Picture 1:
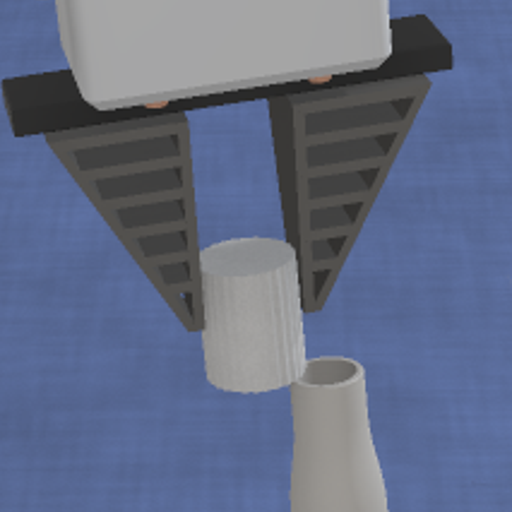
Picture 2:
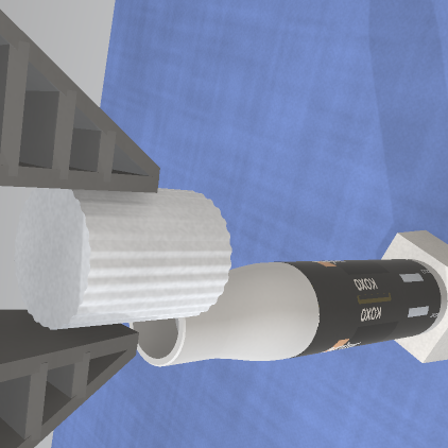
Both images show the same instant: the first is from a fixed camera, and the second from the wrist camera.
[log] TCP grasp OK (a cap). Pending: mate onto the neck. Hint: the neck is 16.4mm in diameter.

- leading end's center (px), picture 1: (256, 371)

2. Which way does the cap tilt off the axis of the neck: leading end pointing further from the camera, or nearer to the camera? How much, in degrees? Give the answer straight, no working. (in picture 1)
0.0 degrees
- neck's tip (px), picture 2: (154, 322)

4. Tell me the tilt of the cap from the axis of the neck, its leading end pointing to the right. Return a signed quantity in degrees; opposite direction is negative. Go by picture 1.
0.0

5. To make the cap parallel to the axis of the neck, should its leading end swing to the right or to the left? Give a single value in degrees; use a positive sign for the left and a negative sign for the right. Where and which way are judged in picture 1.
0.0
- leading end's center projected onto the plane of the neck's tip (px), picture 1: (256, 371)
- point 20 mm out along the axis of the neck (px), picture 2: (61, 331)
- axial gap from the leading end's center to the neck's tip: 0.1 mm
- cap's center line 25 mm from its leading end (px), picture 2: (62, 254)
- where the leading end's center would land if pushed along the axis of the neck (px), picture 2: (186, 253)
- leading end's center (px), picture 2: (185, 253)

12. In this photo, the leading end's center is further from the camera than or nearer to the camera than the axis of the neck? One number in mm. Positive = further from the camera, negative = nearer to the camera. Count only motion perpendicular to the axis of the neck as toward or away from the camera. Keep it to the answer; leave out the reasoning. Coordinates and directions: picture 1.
3.6

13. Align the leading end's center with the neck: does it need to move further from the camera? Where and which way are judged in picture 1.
no
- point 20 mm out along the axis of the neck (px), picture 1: (318, 287)
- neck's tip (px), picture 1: (326, 371)

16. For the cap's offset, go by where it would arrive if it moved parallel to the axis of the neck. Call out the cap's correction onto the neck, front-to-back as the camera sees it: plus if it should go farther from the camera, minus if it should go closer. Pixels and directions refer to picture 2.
+9.8 mm
